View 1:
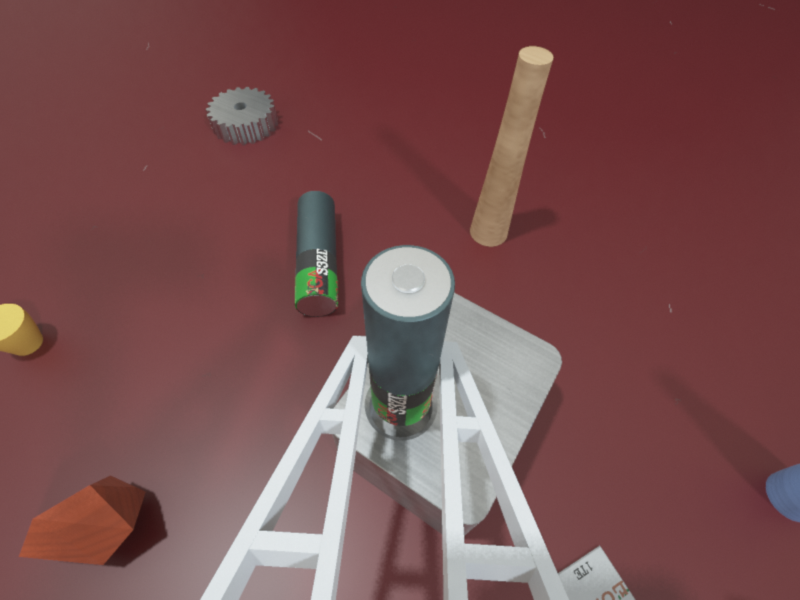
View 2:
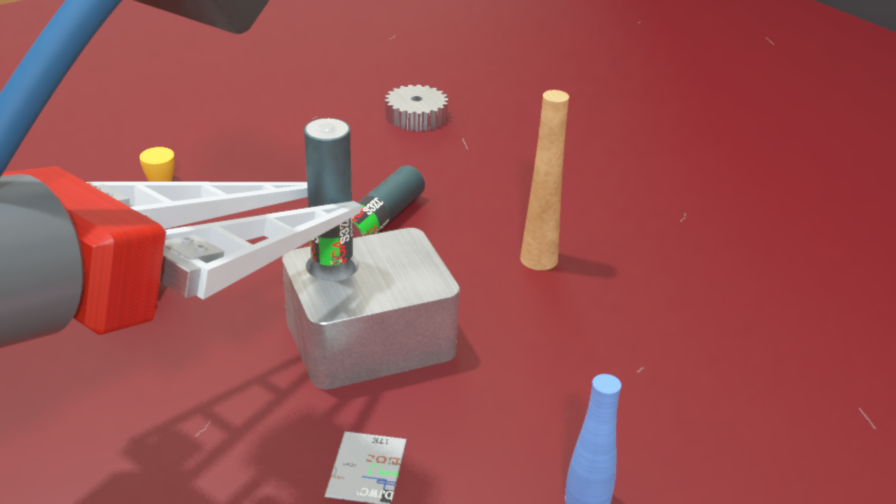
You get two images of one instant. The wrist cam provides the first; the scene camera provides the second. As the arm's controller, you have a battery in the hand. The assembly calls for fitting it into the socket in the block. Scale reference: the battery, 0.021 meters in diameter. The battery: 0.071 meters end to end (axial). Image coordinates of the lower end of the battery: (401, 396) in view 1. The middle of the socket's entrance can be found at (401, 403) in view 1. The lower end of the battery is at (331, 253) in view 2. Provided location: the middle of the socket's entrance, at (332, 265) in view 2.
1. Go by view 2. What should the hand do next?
It's lined up and straight, so slide it straight in.
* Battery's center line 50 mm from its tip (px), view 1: (405, 325)
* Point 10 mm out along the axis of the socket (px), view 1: (401, 393)
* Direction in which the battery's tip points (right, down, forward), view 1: [-0.02, 0.55, 0.83]
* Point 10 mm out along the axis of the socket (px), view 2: (331, 248)
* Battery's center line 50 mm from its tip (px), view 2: (328, 166)
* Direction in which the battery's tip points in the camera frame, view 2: [-0.04, 0.81, 0.58]
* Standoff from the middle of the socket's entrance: 0.7 cm
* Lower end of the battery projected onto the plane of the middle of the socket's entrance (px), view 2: (332, 265)
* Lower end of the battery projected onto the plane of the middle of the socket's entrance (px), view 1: (401, 403)

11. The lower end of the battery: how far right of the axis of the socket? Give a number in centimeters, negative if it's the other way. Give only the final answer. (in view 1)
0.0
